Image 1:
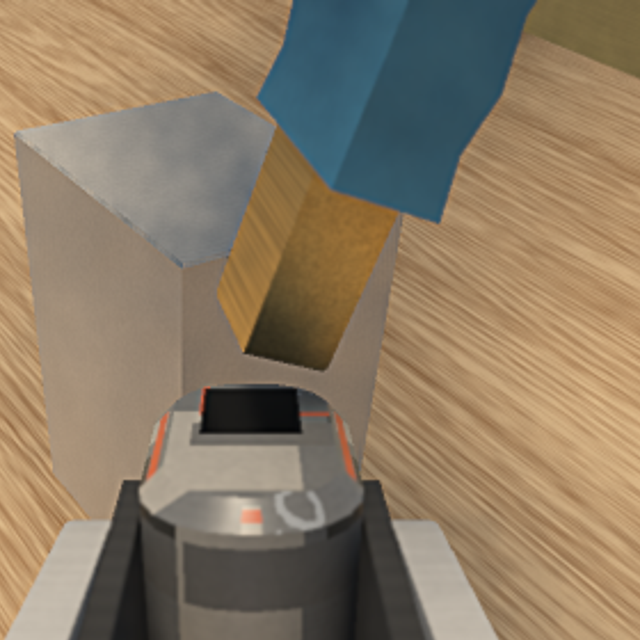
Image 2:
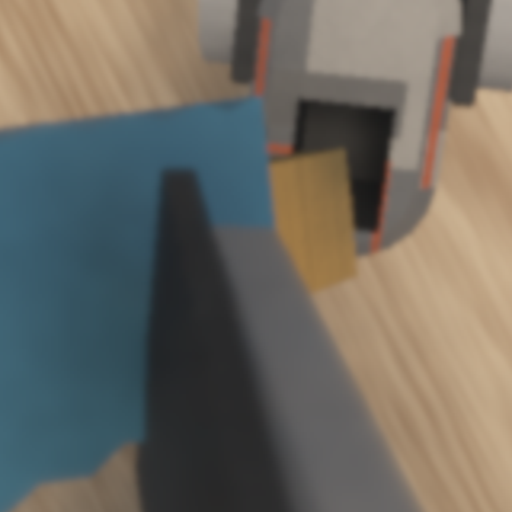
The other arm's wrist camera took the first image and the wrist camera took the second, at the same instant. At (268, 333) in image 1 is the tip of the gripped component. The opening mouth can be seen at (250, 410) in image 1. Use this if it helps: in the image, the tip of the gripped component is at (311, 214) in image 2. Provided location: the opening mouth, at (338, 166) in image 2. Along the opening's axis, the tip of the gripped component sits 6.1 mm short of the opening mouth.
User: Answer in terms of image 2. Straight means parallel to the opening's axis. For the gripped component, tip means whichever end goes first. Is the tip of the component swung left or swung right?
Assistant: It's swung right.
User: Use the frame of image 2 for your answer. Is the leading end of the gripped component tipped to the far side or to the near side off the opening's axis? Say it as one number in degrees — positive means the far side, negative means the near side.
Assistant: 5
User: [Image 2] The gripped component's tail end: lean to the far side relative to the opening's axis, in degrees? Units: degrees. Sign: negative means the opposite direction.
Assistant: -5
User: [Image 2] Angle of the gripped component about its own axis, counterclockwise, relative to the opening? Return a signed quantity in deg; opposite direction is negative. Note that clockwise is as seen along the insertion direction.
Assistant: 16
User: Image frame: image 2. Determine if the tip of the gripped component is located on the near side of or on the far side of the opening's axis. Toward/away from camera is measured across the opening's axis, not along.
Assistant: far side
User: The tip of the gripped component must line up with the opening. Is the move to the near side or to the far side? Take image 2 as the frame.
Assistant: near side
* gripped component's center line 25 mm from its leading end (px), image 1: (387, 40)
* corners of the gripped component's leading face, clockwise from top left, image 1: (217, 297), (290, 315), (322, 371), (243, 353)
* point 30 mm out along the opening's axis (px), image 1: (250, 30)
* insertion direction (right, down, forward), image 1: [0.00, 0.89, 0.46]
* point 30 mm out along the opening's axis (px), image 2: (307, 284)
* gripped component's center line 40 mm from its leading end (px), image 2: (50, 291)
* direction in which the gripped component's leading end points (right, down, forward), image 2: [0.60, -0.15, 0.78]
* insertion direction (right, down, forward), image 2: [0.29, -0.34, 0.89]
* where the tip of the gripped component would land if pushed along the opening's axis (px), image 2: (317, 194)
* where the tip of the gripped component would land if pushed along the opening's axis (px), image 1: (268, 399)
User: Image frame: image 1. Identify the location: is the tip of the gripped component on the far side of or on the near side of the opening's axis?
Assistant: far side
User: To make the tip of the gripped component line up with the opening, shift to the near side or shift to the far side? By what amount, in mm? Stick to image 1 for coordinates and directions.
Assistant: near side, 2.9 mm
